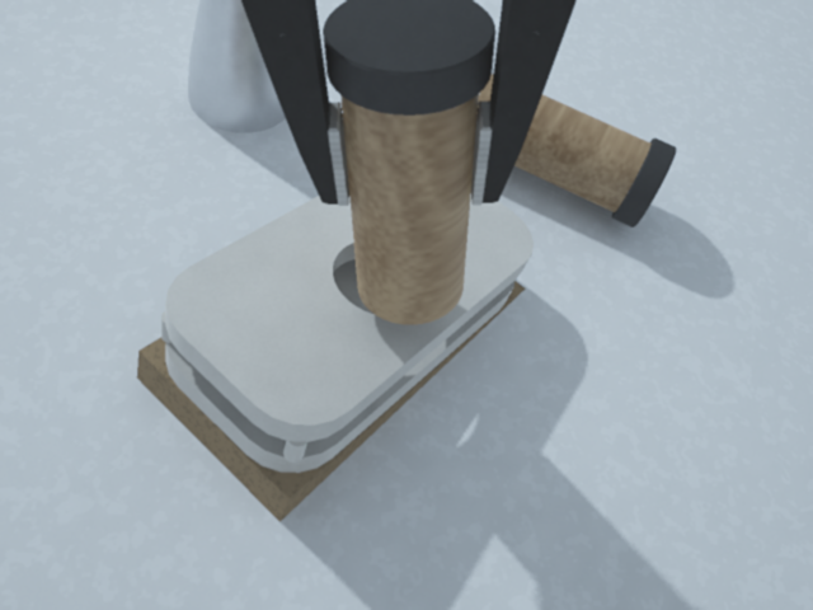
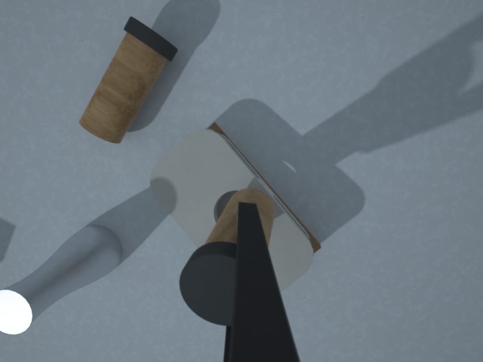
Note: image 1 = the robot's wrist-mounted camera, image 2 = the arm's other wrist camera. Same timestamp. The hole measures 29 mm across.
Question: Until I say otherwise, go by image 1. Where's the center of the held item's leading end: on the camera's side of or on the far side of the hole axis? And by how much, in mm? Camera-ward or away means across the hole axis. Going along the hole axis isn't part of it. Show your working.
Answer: Image 1: leading end at x=410, y=283, hole at x=383, y=276
Image 2: leading end at x=251, y=210, hole at x=236, y=213
Let g be the gap along the axis, d the offset away from image 1's camera, and s the offset to the right in image 1
s ≈ 7.7 mm
In image 1 it looks 0.5 mm out along the axis: 0.69 g + 0.72 d - 0.02 s = 0.5
In image 2 it looks 5.2 mm across the axis (right is positive): -0.95 d - 0.31 s = 5.2
Solving: g = 9.3 mm, d = -8.0 mm
Answer: 8.0 mm to the camera's side

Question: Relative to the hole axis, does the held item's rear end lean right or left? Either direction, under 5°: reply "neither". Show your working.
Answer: Leading end at x=410, y=283
50 mm back along its center line: x=409, y=125
If it were straight, that would be at x=469, y=131
The difference has a component of 57.9 px left
At about 4.7 px/mm, that's 57.9 / 4.7 = 12.3 mm
Its rear end leans asin(12.3 / 50) = 14° that way, so its leading end points right
Answer: Left

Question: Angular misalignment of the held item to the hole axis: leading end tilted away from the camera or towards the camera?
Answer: Away
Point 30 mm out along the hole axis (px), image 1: x=409, y=197
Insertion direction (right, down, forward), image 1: [-0.25, 0.63, 0.74]
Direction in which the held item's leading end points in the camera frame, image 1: [0.01, 0.65, 0.76]
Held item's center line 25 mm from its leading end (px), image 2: x=243, y=230
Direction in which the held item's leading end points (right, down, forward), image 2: [0.19, -0.33, 0.93]
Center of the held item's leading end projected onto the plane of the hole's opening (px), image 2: x=253, y=207
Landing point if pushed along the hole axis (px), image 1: x=402, y=305

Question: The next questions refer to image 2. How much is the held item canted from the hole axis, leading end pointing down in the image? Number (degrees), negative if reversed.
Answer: -15

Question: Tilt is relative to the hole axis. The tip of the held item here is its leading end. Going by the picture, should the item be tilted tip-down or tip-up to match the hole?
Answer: tip-down
